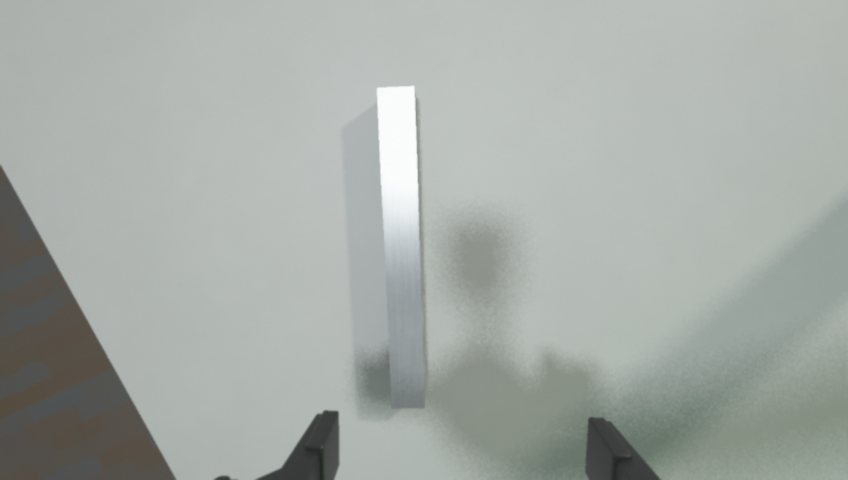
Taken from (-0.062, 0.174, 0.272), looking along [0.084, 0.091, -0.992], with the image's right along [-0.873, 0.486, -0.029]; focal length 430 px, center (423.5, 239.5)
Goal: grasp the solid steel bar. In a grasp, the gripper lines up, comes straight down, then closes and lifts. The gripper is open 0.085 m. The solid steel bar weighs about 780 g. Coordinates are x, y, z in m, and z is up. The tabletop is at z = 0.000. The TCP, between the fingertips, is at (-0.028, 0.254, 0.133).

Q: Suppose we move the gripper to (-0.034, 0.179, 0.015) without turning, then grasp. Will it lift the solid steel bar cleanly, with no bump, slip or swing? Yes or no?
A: Yes

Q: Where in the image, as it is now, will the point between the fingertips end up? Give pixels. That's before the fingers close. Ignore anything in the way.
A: (398, 218)

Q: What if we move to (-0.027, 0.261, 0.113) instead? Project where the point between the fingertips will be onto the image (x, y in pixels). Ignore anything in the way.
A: (466, 426)

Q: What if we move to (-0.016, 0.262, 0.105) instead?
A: (441, 431)
